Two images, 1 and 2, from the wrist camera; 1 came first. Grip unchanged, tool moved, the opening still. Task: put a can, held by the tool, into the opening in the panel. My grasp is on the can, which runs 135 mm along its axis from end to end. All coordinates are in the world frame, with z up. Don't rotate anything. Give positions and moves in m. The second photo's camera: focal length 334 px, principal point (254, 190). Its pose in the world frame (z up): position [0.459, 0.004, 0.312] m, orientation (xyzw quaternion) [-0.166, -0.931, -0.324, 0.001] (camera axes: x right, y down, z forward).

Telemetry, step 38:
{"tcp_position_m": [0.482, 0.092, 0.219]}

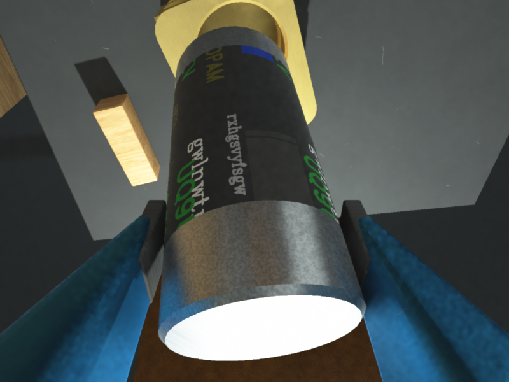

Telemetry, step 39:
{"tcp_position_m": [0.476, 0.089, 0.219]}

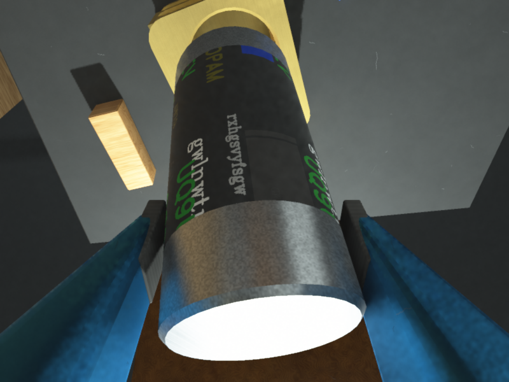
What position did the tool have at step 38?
[0.482, 0.092, 0.219]

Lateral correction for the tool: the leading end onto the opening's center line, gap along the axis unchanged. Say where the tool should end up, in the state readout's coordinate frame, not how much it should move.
[0.474, 0.099, 0.219]

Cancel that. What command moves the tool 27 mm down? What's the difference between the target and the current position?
[0.000, 0.000, -0.027]
